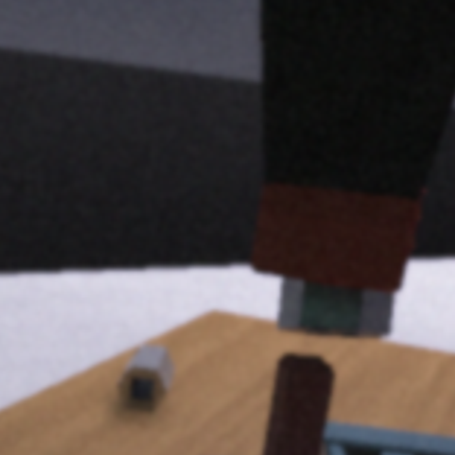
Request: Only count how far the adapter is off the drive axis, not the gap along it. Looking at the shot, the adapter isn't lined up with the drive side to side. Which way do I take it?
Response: Left
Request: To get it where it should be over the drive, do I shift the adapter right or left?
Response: left
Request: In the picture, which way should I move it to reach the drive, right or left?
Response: left
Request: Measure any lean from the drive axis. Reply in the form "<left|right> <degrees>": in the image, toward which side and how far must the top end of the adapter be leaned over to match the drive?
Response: right 4
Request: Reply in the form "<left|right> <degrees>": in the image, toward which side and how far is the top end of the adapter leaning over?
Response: left 4
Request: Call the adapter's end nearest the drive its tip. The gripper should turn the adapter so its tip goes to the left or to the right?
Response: So the tip goes to the left.
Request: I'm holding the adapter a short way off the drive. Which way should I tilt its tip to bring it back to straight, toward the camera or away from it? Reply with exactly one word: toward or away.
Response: away
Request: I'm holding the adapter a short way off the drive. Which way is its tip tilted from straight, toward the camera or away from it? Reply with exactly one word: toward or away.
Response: toward
